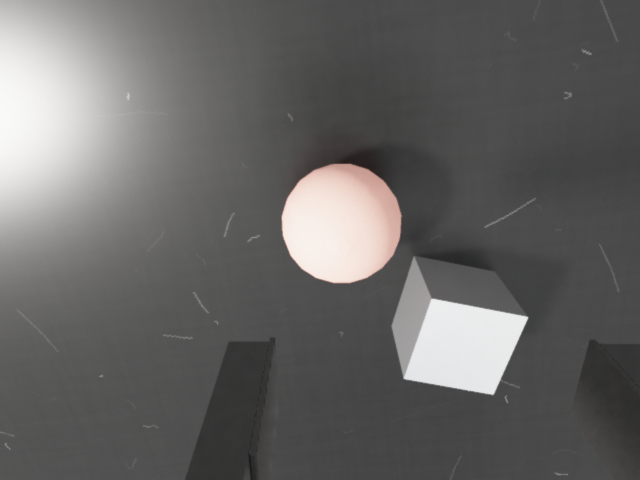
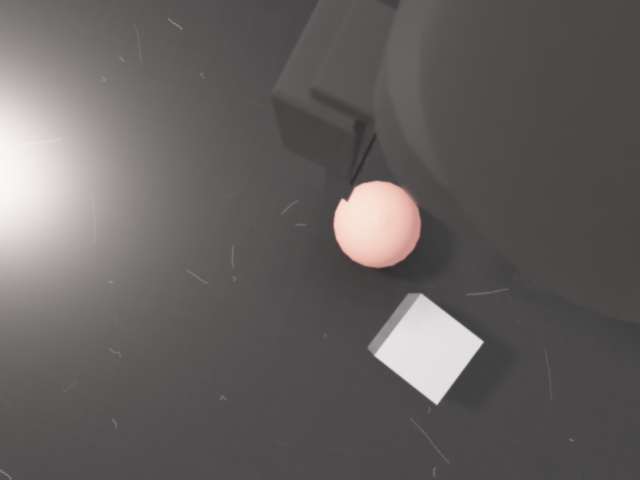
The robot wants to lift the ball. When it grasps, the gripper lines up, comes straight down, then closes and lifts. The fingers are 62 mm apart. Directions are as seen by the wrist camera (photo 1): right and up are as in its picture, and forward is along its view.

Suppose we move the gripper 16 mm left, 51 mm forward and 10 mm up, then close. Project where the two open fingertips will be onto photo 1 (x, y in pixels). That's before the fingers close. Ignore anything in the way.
(241, 295) and (438, 296)

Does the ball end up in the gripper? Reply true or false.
false
